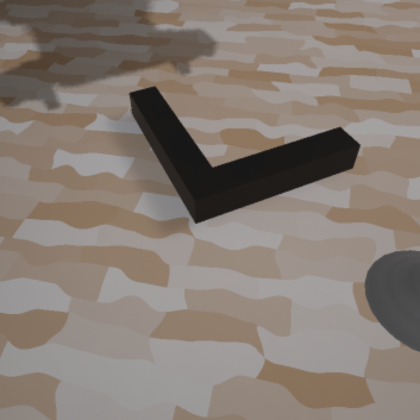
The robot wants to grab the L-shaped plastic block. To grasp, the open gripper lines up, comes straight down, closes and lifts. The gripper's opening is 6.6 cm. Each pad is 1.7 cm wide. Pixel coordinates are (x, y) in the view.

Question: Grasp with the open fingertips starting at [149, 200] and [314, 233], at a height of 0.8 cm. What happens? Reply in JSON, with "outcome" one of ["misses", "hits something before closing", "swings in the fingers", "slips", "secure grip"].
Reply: {"outcome": "slips"}
